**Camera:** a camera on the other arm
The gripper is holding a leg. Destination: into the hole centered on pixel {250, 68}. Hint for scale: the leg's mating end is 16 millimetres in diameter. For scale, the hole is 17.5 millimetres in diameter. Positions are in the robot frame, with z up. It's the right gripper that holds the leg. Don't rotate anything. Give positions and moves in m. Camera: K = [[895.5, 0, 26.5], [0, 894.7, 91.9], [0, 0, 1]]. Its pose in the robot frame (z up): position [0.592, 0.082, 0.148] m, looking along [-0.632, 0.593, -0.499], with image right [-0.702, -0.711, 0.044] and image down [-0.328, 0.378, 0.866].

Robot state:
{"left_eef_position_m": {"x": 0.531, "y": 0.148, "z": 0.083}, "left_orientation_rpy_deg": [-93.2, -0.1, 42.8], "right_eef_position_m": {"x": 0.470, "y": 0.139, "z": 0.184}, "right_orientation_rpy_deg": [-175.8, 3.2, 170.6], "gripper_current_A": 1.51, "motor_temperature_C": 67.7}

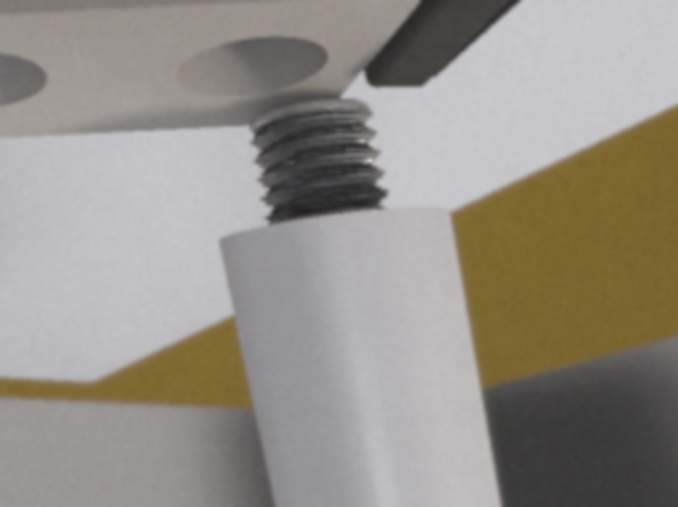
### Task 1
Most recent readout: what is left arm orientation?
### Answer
[-93.2, -0.1, 42.8]
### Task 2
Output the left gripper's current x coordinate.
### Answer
0.531
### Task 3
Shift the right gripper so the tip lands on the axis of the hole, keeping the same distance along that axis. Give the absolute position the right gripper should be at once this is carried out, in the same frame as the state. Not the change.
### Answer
{"x": 0.487, "y": 0.137, "z": 0.186}
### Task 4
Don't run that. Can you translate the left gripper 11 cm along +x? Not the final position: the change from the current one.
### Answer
{"x": 0.110, "y": 0.000, "z": 0.000}
